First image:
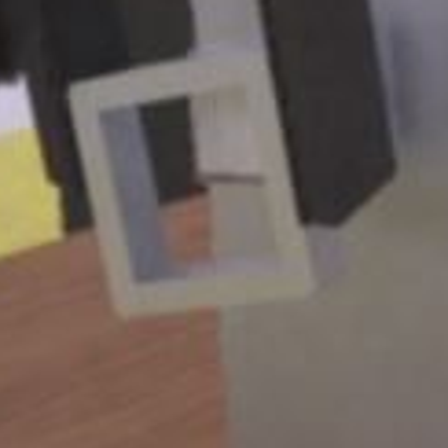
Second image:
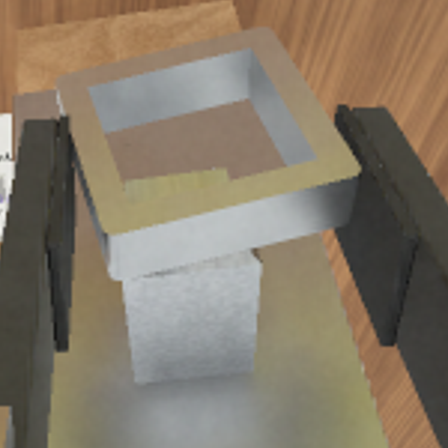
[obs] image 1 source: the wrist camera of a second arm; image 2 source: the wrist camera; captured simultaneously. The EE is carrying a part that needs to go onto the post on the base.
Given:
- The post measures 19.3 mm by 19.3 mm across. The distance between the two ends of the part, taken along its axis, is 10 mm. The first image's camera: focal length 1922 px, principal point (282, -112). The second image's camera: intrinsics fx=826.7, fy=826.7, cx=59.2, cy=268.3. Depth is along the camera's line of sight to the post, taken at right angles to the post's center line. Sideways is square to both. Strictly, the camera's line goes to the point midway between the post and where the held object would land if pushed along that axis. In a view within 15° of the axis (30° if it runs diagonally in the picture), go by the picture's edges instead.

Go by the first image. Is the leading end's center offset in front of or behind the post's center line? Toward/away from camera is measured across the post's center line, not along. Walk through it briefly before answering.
The first image: leading end at (224, 172), post at (240, 120)
The second image: leading end at (195, 170), post at (181, 211)
Let g be the gap along the axis, d the offset away from the first image's camera, and s the offset downward in the first image
s ≈ 6.1 mm
In the first image it looks 4.6 mm out along the axis: 0.55 g + 0.83 d - 0.02 s = 4.6
In the second image it looks 2.3 mm across the axis (right is positive): 0.91 d - 0.41 s = 2.3
Solving: g = 0.6 mm, d = 5.3 mm
=> Behind
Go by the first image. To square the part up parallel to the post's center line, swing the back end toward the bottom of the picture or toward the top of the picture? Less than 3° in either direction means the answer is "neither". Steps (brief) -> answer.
Leading end at (224, 172)
10 mm back along its center line: (186, 187)
If it were straight, that would be at (186, 187)
The difference has a component of 0.0 px toward the top of the picture
At about 7.21 px/mm, that's 0.0 / 7.21 = 0.0 mm
Its back end leans asin(0.0 / 10) = 0° that way
=> neither
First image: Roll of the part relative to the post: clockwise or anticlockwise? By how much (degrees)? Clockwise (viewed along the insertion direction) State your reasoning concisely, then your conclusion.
Across its leading end, its midline runs from (198, 56) to (249, 289)
Matched to the post, that would run from (214, 54) to (233, 289)
So it's rolled about 9° anticlockwise
=> 9° anticlockwise
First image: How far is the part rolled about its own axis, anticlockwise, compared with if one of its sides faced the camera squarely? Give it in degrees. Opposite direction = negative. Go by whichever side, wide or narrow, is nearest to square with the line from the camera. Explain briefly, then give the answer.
Across its leading end, its midline runs from (198, 56) to (249, 289)
Square to the camera, that would run from (182, 61) to (266, 285)
So it's rolled about 10° clockwise
=> -10
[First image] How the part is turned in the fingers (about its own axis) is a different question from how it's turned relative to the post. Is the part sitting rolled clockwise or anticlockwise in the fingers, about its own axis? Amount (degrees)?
13° anticlockwise
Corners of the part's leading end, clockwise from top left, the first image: (105, 74), (298, 36), (351, 277), (154, 300)
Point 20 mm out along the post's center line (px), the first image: (163, 147)
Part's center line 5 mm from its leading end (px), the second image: (195, 145)
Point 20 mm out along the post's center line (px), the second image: (177, 104)
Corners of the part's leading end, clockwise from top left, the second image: (61, 124), (265, 75), (355, 224), (111, 284)
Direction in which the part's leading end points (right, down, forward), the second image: [0.14, 0.62, 0.77]
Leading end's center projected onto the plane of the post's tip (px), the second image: (195, 172)
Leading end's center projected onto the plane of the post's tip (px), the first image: (226, 171)
